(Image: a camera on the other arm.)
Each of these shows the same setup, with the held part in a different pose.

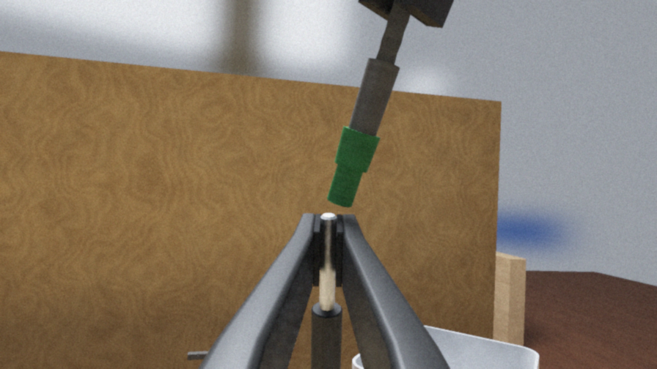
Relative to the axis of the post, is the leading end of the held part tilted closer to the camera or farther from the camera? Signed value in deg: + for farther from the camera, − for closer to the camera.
-3
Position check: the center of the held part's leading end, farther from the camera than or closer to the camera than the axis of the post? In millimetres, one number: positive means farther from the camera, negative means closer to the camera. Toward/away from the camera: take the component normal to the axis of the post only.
6.1
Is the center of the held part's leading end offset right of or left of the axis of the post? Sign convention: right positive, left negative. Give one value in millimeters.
4.0
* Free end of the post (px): x=328, y=215
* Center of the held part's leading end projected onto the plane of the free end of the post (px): x=339, y=210

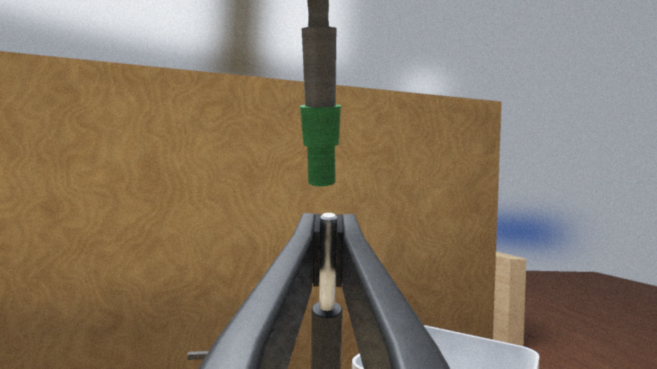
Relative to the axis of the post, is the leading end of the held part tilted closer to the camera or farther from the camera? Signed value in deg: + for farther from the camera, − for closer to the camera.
2
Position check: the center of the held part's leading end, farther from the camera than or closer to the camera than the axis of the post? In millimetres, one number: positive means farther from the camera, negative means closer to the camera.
2.9
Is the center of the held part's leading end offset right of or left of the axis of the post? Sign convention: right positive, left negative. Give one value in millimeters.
-2.9
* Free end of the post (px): x=328, y=215
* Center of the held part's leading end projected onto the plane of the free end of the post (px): x=321, y=212

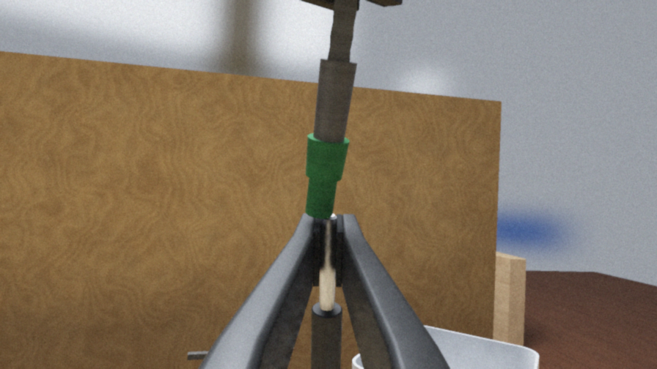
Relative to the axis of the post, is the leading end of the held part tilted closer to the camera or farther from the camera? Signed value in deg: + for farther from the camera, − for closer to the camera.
6
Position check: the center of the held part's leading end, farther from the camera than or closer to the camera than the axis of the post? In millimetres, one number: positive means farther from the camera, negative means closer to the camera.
-1.9
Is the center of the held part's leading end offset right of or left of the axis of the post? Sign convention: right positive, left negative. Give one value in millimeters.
-3.8
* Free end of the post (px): x=328, y=215
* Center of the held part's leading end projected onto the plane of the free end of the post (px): x=318, y=216

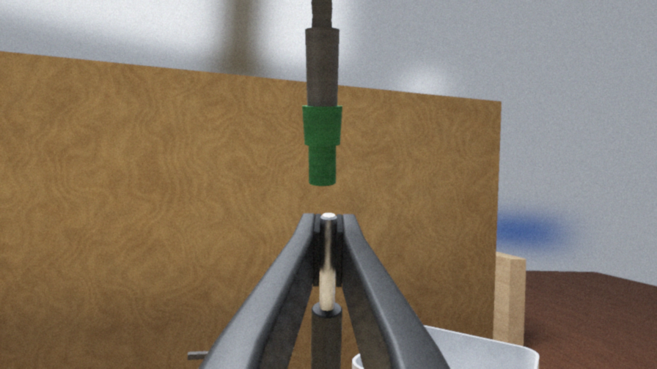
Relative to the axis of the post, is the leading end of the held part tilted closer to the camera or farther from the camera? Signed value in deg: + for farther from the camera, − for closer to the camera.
-1
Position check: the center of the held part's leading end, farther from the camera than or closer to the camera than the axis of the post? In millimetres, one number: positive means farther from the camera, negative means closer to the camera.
2.9
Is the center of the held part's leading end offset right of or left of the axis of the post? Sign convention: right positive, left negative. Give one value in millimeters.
-2.7
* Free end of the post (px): x=328, y=215
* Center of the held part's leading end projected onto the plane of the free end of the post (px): x=321, y=212

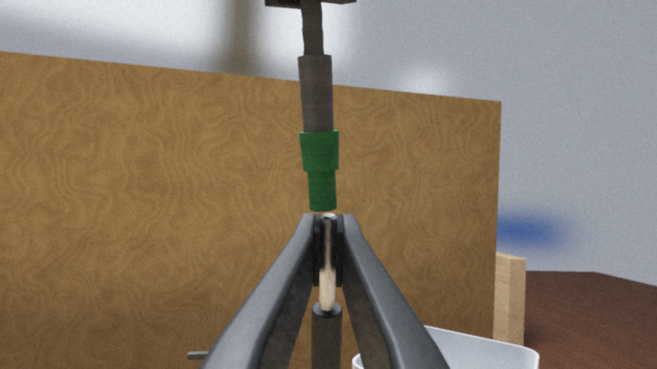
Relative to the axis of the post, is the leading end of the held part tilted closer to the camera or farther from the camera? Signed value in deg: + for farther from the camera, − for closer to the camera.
-4
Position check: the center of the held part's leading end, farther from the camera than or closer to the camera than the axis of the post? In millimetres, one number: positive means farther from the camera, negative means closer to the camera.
-1.0
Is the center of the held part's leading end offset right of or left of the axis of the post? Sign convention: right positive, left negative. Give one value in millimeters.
-2.1
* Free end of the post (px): x=328, y=215
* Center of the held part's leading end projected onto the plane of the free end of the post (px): x=323, y=215

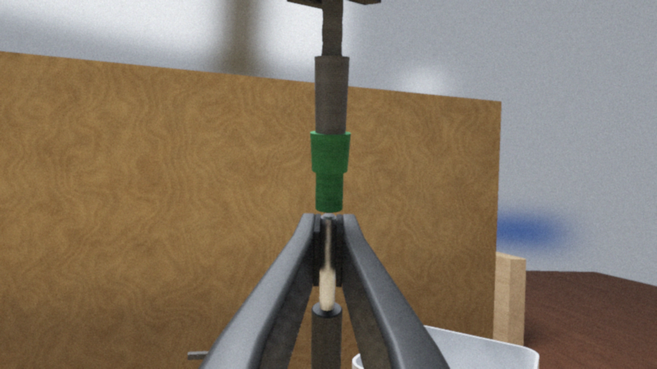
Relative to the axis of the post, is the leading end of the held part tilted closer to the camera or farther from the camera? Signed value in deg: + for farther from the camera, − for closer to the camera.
0
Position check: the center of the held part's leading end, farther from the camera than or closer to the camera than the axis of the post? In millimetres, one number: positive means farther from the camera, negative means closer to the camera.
0.0
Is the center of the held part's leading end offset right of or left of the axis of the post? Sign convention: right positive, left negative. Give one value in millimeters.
0.0
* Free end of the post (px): x=328, y=215
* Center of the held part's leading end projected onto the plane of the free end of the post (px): x=328, y=215

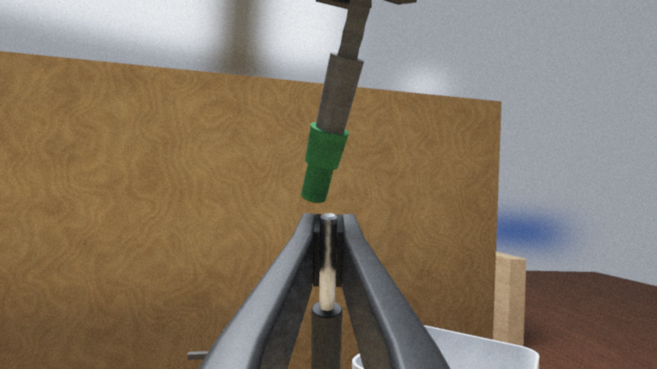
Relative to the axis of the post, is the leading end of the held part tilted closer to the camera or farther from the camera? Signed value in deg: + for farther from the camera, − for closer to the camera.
9
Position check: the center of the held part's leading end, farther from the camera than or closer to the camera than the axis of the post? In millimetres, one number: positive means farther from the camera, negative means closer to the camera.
8.9
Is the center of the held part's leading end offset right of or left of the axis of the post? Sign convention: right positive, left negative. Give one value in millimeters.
-6.2
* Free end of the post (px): x=328, y=215
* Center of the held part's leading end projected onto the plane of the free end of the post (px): x=313, y=207

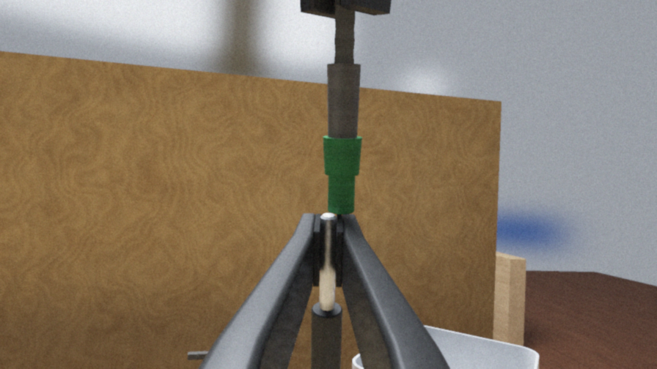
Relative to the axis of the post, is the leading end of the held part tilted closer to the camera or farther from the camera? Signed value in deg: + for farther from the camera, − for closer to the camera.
-2
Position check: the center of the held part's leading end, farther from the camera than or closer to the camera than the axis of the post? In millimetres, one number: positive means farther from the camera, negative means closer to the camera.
4.5
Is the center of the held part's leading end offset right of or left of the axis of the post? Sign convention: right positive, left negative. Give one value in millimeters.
4.7
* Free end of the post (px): x=328, y=215
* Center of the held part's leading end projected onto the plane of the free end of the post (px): x=340, y=211
